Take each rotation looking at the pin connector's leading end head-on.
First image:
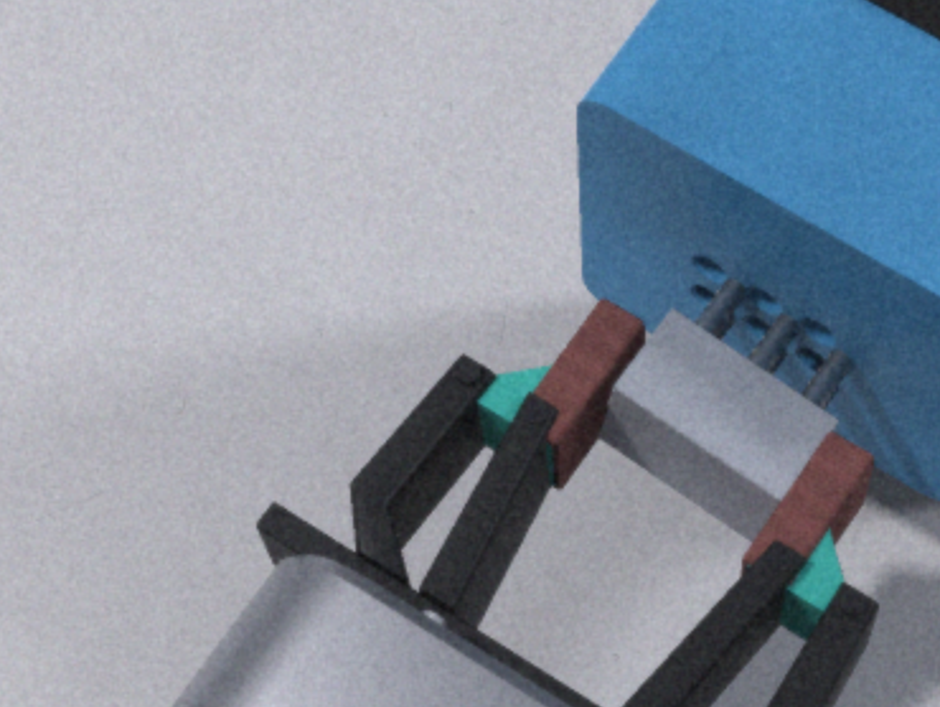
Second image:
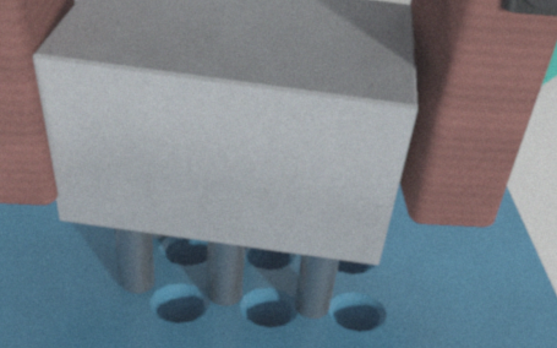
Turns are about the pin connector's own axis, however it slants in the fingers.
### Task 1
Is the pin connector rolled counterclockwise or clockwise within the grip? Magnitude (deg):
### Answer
counterclockwise, 8°
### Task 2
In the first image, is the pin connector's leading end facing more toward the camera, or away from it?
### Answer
away
